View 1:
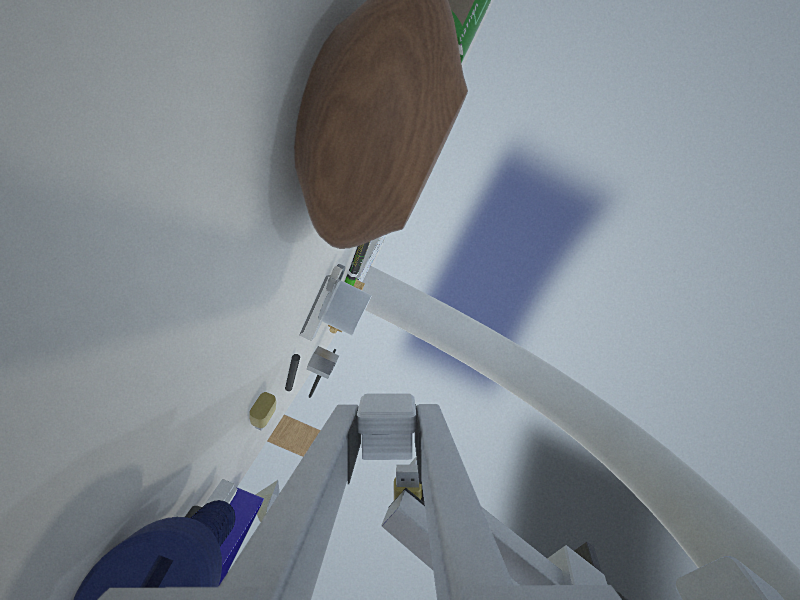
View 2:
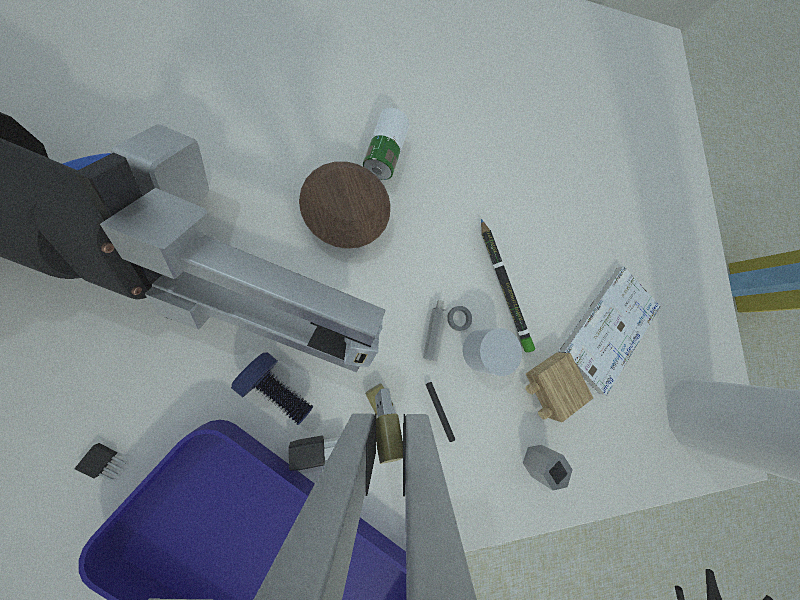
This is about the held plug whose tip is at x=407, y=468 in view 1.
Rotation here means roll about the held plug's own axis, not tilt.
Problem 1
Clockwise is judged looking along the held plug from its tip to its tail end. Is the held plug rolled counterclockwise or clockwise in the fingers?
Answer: counterclockwise
